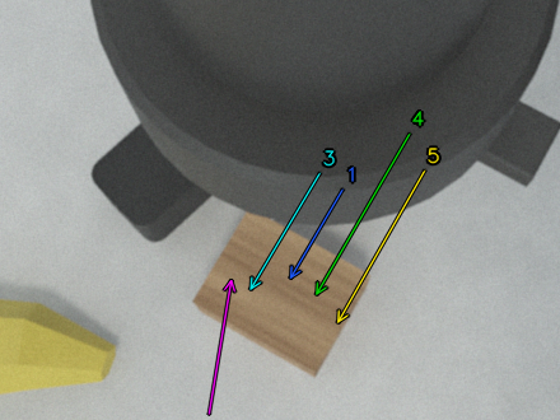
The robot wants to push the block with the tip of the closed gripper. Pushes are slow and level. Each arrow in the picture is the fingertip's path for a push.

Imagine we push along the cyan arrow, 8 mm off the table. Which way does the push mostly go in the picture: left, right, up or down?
down

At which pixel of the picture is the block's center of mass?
(282, 294)

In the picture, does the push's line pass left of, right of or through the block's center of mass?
Left of it

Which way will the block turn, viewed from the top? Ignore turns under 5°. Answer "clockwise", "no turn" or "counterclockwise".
counterclockwise
